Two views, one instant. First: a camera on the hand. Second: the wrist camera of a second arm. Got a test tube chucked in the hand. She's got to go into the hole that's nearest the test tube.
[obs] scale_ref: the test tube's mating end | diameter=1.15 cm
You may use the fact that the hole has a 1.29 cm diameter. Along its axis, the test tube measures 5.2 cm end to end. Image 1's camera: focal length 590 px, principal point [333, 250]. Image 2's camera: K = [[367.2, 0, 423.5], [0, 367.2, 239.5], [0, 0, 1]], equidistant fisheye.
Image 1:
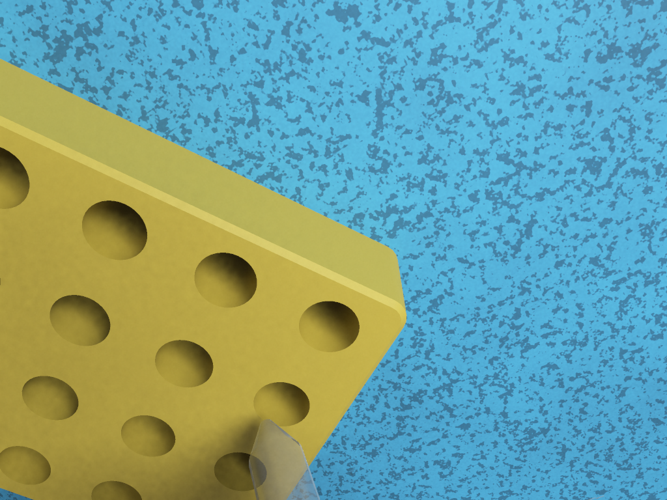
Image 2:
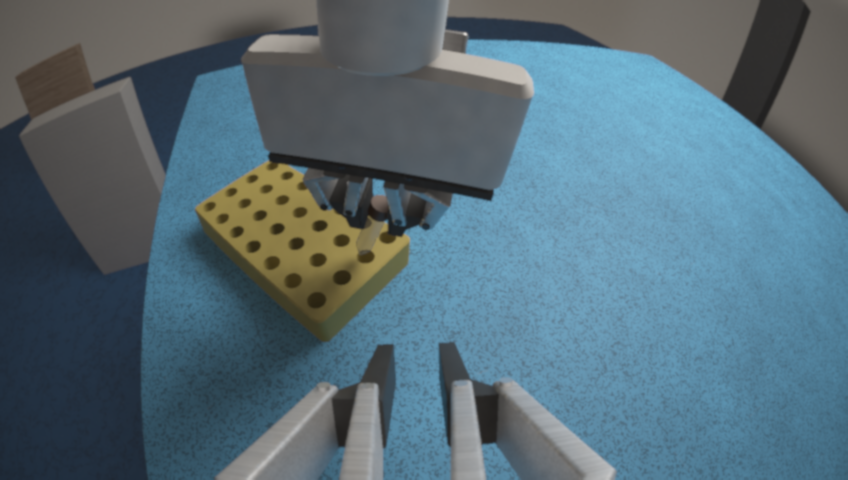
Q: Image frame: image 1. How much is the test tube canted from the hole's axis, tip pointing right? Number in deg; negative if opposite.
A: -18
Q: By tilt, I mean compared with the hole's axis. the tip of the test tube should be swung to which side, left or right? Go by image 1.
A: right
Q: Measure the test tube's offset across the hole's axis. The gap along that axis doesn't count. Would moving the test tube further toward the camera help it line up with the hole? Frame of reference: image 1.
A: Yes
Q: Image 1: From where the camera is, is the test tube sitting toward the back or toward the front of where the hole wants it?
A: back
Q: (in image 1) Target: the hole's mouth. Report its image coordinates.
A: [281, 404]
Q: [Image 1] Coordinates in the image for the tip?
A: [266, 424]
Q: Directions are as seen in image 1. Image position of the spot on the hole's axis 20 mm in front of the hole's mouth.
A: [271, 472]
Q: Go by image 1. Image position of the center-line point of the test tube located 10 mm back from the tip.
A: [275, 457]
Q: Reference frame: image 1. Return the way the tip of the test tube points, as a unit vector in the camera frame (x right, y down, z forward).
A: [-0.29, -0.43, 0.85]
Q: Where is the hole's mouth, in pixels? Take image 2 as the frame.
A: [365, 256]
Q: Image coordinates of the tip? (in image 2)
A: [360, 253]
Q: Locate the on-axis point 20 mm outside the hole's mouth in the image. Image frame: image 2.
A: [364, 236]
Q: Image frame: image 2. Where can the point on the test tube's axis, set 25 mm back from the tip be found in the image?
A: [370, 231]
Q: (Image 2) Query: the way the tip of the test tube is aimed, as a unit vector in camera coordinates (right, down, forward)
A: [-0.38, 0.58, 0.72]
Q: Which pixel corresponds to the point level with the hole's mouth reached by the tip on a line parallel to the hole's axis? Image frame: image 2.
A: [360, 257]
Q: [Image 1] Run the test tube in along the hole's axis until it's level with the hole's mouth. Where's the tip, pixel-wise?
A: [268, 410]
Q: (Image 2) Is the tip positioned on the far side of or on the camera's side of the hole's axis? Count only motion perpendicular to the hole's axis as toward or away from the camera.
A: camera's side
